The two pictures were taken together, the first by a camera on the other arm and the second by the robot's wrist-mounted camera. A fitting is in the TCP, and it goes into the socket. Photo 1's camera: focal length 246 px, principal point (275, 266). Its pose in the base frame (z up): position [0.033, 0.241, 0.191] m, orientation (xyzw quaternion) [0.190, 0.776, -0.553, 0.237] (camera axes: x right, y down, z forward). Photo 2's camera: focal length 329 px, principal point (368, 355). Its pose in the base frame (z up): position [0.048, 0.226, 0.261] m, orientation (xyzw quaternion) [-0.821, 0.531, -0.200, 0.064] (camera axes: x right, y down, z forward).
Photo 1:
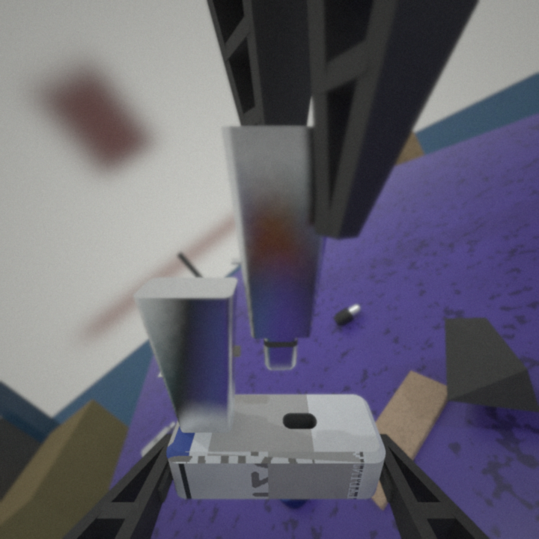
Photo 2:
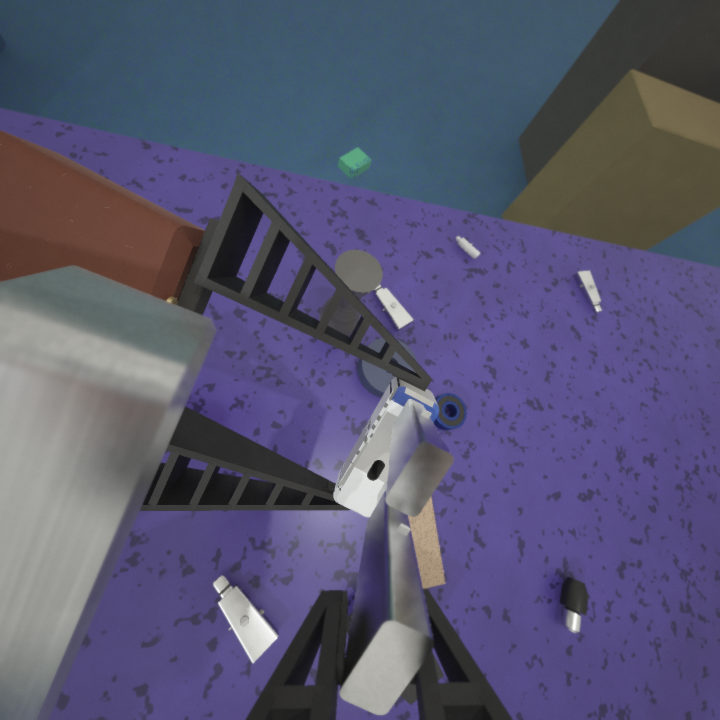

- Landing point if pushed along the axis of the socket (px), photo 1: (279, 416)
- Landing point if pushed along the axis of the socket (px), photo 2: (385, 460)
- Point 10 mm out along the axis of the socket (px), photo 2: (374, 486)
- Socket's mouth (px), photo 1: (299, 420)
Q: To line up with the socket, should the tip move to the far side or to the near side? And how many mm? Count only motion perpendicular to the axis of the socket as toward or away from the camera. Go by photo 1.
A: Near side, 0.8 mm
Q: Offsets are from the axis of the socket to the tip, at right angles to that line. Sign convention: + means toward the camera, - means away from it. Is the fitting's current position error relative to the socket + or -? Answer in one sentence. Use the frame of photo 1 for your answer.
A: The error is -.
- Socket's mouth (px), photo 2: (375, 470)
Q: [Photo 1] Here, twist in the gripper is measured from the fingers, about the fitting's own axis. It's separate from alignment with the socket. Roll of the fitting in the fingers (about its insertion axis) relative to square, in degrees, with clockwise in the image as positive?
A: 28°
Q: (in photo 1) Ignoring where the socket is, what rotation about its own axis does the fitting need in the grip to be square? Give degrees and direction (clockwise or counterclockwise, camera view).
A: 28° counterclockwise
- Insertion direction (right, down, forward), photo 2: [0.05, -0.20, 0.98]
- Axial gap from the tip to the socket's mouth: 17.5 mm
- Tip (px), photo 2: (385, 489)
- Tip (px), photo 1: (280, 365)
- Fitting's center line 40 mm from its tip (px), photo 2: (385, 611)
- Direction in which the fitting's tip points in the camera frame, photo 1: [0.00, 0.93, 0.38]
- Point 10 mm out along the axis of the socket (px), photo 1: (301, 392)
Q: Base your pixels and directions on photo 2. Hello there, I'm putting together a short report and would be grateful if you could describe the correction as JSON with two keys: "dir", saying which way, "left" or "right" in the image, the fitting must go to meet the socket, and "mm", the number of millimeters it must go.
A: {"dir": "left", "mm": 3.5}
